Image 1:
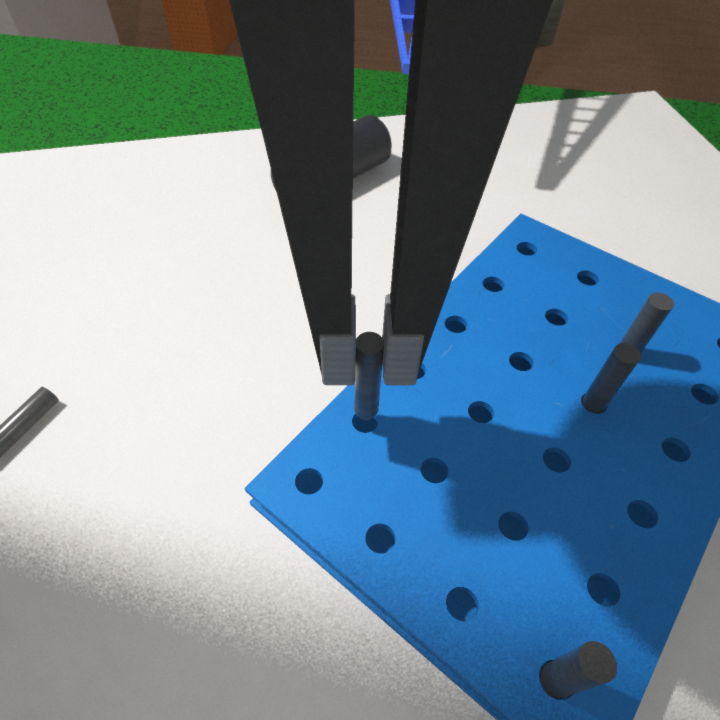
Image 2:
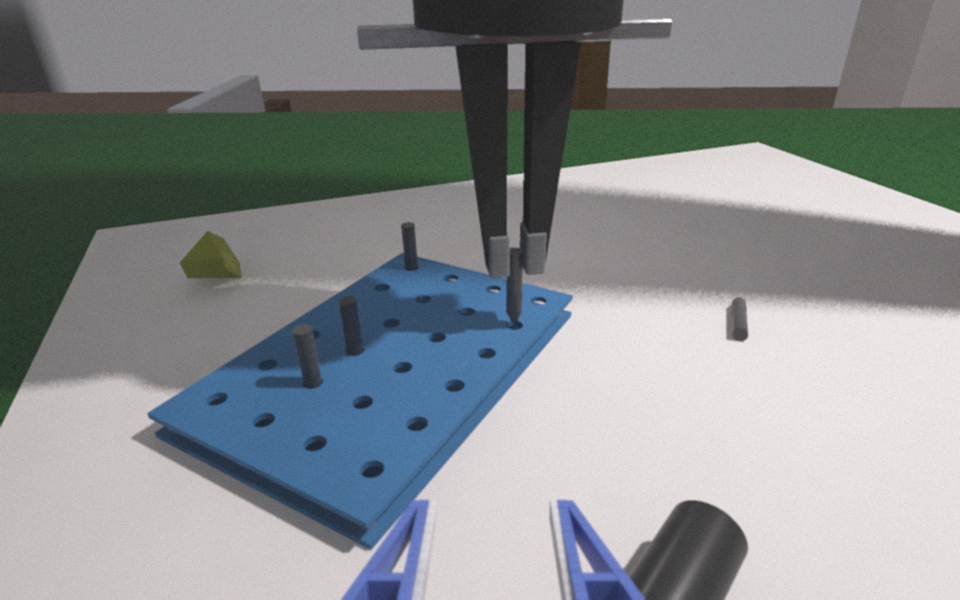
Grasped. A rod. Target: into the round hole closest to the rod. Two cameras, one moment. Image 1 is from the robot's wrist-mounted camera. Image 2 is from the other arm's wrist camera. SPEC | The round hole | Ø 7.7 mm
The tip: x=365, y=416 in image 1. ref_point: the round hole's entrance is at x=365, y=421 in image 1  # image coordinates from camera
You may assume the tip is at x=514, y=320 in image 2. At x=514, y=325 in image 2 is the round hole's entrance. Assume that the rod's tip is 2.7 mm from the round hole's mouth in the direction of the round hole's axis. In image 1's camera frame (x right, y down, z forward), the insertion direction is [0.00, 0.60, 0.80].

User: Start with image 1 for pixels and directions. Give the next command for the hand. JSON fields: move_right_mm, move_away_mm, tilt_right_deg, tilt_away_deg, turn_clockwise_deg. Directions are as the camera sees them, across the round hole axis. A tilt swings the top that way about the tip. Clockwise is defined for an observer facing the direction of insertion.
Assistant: {"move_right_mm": -0.2, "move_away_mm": -0.1, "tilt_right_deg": 0, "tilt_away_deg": 0, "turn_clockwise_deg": 0}
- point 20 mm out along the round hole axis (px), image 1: x=367, y=382
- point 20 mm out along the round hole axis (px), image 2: x=514, y=285
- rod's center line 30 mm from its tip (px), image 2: x=514, y=258
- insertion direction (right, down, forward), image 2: [0.01, 0.87, 0.50]
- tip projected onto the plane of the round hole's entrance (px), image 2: x=514, y=325
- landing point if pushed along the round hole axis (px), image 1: x=365, y=421
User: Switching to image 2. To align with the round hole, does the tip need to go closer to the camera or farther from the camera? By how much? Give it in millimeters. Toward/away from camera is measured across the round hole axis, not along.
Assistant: farther, 0.1 mm
